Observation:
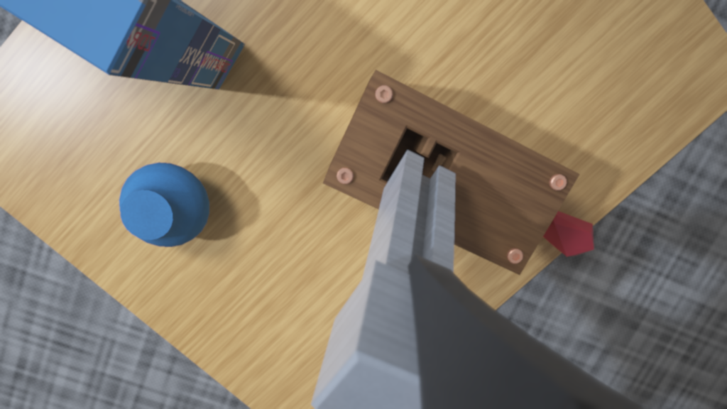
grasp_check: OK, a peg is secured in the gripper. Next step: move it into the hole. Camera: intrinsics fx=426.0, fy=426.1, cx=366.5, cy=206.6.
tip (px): (418, 179)
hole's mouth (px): (419, 166)
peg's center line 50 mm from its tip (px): (401, 307)
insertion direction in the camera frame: [-0.03, -0.23, 0.97]
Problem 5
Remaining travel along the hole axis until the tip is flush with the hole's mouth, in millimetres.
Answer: Can't tell exactly when looking along the axis: probably 0 to 8 mm. A look from the side would settle it.
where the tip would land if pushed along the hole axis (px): (415, 176)
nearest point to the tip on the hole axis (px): (422, 169)
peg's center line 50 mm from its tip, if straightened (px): (457, 221)
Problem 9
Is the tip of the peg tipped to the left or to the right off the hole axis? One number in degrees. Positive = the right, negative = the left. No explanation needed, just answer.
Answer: 12
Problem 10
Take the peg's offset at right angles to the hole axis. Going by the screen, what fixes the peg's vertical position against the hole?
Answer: Bring it higher
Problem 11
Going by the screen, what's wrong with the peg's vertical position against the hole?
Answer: It's low
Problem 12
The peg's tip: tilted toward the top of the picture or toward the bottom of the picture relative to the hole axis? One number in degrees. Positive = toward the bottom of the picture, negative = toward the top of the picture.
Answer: -25
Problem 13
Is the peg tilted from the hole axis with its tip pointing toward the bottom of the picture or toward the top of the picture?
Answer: up
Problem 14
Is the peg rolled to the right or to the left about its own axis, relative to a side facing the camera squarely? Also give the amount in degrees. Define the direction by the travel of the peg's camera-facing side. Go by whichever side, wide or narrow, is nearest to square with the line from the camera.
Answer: right, 22 degrees
